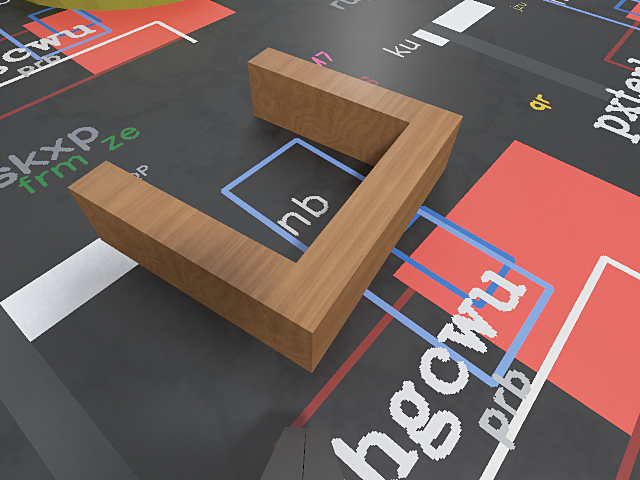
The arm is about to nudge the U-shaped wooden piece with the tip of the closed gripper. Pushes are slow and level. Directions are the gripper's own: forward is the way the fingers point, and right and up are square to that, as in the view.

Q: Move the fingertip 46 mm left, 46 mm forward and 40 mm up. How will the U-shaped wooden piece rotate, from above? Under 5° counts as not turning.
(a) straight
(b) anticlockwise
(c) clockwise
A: c

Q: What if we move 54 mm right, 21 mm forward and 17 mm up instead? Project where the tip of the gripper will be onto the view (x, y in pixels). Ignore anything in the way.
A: [470, 357]

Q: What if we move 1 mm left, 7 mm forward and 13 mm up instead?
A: [303, 383]

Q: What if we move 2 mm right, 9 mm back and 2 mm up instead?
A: [313, 450]
